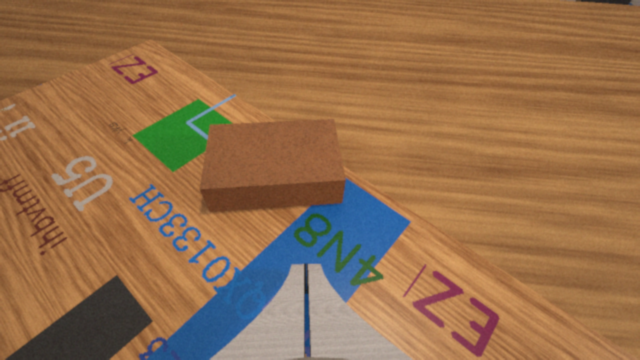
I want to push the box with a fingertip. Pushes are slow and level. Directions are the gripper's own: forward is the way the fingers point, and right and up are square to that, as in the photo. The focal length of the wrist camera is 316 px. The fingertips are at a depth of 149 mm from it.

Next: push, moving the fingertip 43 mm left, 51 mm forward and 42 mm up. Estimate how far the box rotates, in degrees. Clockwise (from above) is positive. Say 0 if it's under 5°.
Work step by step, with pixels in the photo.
The push goes from (306, 267) to (231, 162).
In the photo, it goes mostly up.
The center of mass is at (275, 163).
The push's line passes left of the center of mass.
Pushing up, left of the center of mass, turns it clockwise.
Answer: 33

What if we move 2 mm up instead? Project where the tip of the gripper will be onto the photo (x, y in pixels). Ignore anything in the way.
(306, 264)
